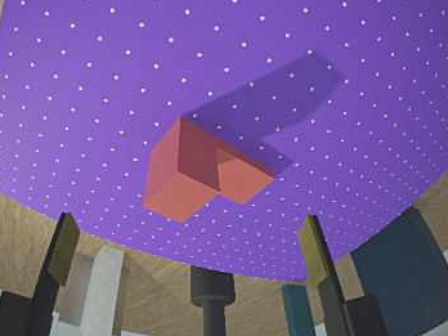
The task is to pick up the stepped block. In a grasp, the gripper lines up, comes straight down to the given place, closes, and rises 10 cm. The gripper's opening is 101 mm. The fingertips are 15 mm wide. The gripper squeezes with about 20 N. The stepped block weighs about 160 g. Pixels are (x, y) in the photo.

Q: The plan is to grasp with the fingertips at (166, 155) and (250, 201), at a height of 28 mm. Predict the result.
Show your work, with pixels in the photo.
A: Way in: a finger hits the stepped block at (154, 194).
Answer: A finger hits the stepped block on the way in.
